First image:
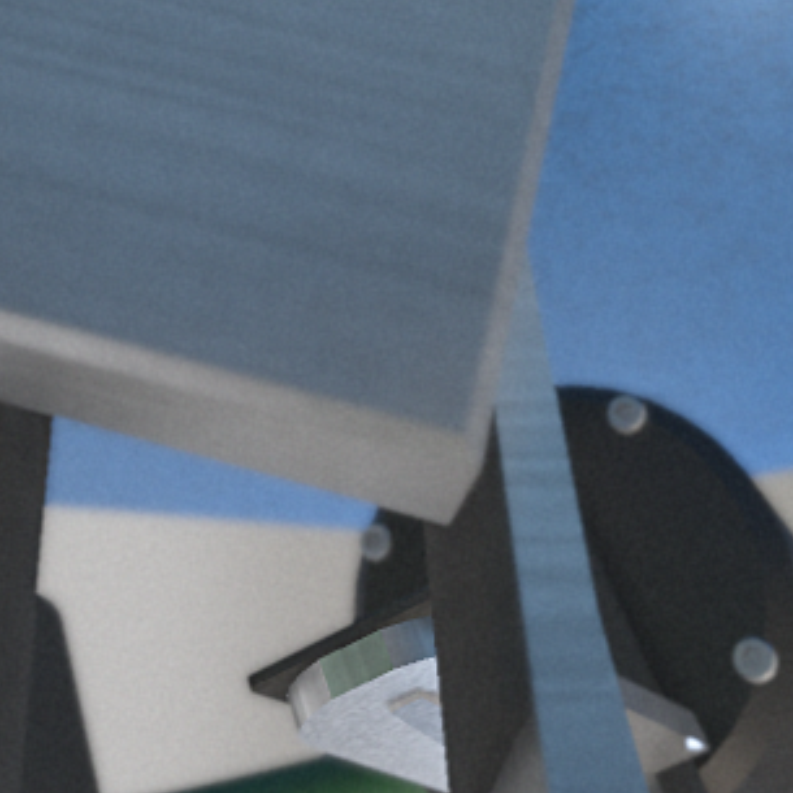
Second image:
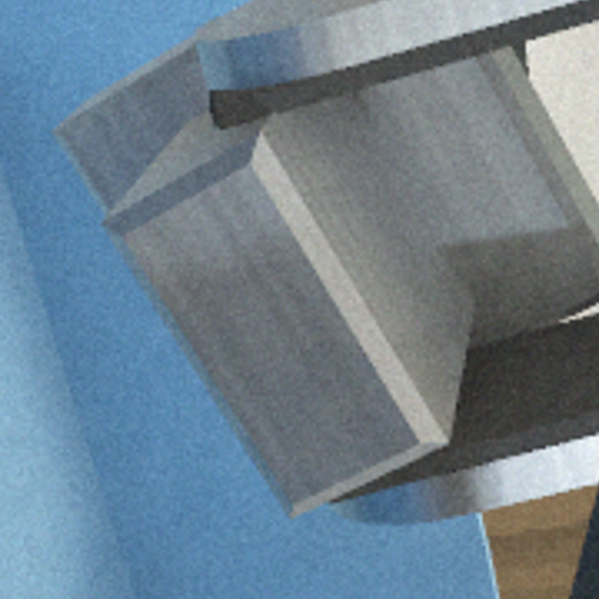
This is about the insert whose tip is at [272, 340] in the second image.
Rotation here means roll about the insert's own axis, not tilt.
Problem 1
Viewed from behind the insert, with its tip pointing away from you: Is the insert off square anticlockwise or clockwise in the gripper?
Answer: clockwise

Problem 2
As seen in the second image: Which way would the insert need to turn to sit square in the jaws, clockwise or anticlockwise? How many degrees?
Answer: clockwise, 16°

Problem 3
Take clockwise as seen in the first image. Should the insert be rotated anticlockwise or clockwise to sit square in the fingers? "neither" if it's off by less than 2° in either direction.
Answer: anticlockwise
